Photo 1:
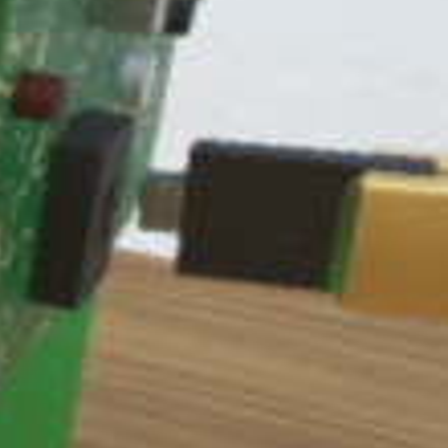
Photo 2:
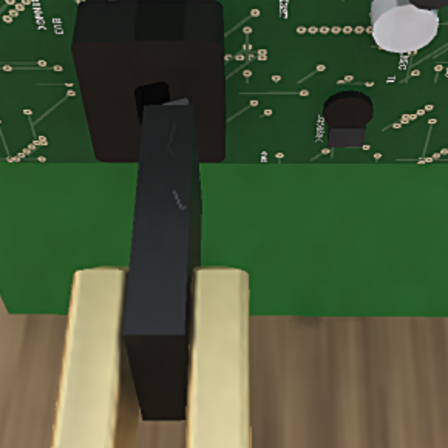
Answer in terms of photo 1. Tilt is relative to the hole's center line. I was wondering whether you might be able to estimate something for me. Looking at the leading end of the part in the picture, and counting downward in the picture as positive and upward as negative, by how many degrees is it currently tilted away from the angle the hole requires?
+5°

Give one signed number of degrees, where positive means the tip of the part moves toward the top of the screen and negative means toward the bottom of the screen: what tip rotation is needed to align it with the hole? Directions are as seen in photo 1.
5

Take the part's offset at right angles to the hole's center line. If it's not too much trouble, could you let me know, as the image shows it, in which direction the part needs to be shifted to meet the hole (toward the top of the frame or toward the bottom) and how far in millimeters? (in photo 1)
Toward the bottom of the frame, 2 mm

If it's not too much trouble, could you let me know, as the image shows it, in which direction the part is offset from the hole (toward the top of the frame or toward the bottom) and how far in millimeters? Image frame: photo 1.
Toward the top of the frame, 2 mm

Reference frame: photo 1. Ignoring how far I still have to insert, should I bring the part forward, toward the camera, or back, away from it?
I should bring it forward.
